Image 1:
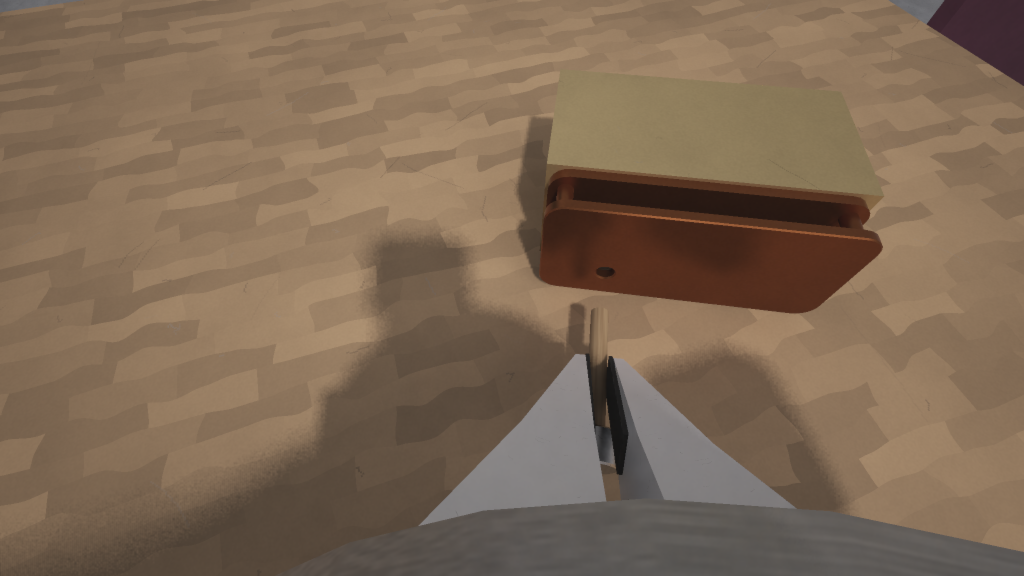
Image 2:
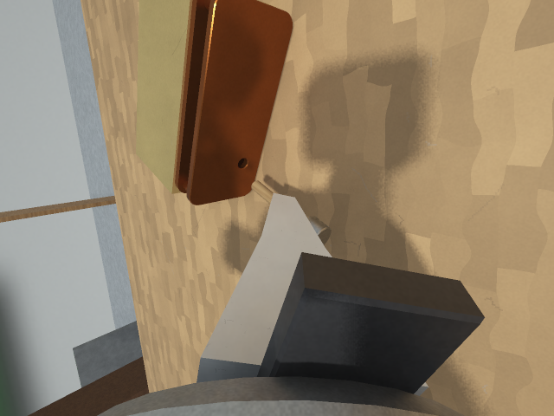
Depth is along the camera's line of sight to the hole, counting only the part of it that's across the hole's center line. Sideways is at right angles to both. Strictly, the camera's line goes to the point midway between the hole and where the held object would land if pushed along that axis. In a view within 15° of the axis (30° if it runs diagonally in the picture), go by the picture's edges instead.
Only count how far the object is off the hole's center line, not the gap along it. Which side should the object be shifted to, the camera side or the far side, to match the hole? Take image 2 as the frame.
The far side, 3.2 mm.
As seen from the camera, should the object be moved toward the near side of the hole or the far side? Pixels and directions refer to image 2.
far
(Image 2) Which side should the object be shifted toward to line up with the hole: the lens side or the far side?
the far side
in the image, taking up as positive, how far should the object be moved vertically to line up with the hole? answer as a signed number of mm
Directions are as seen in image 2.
+4.6 mm
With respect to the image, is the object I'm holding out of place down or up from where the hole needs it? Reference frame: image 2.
down
